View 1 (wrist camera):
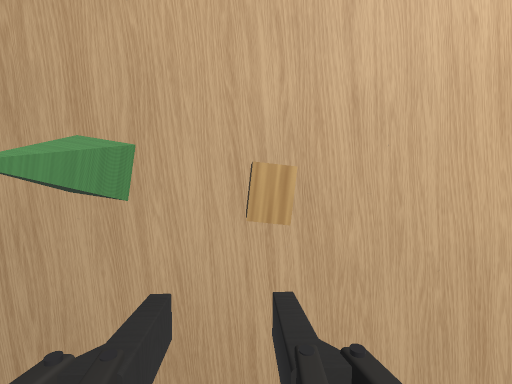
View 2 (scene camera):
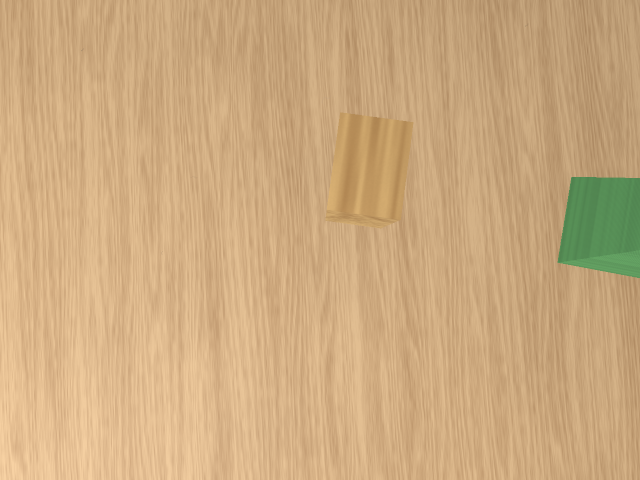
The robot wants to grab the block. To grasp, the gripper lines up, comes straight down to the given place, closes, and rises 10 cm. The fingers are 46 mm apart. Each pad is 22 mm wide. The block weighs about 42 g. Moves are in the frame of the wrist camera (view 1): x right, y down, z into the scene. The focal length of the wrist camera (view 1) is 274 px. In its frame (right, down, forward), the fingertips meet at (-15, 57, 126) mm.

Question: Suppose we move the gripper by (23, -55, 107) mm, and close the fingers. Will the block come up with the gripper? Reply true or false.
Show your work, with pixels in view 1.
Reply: Open fingertips: (238, 194) and (292, 194)
Their height above the table: 14 mm
Way in: clear.
The fingers overlap it by 36 mm from their tips.
Width at the pads: 33 mm
Once gripped, the pads press on it head-on.
Weight: about 42 g
Center of mass: (268, 191), 3 mm horizontally from the middle of where it's gripped
The pads can hold that.
Answer: true

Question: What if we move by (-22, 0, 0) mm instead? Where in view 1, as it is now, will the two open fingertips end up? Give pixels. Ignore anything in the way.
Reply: (123, 316) and (224, 314)

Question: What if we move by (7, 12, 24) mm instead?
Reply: (198, 318) and (283, 316)
